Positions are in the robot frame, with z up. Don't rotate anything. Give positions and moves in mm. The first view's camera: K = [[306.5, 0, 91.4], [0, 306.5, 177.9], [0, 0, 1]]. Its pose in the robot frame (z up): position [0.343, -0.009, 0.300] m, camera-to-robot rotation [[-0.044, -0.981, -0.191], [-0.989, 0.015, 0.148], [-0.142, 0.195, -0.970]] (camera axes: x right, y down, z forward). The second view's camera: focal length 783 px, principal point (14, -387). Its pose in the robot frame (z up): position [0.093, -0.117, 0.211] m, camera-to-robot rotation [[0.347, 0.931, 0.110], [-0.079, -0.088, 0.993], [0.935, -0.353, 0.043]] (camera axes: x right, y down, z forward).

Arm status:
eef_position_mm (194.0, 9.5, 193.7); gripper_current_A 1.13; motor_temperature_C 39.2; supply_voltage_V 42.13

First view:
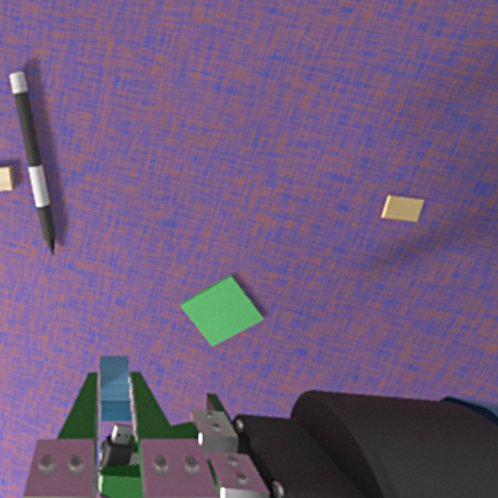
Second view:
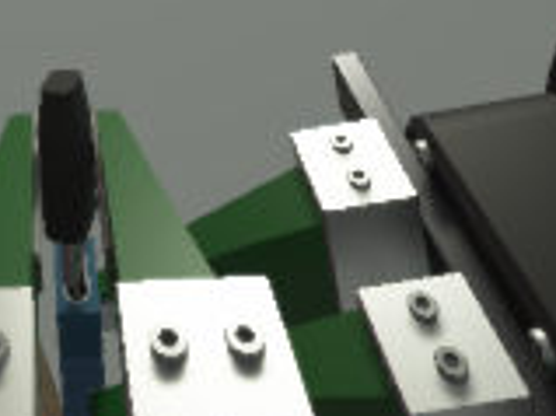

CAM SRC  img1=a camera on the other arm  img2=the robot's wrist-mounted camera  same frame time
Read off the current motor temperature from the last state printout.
39.2 C
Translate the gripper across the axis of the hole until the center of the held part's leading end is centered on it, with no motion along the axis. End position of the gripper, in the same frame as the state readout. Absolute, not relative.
(194.0, 12.7, 194.1)
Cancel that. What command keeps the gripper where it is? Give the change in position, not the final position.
(0.0, 0.0, 0.0)
